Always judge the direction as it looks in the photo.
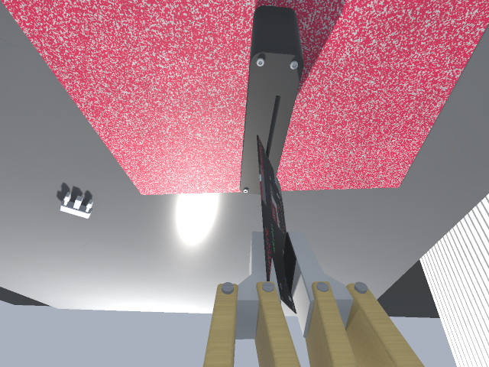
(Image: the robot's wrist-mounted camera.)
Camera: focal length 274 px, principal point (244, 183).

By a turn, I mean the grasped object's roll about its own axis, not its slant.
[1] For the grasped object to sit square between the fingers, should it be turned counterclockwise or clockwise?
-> clockwise
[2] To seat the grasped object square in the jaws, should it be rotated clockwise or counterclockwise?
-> clockwise
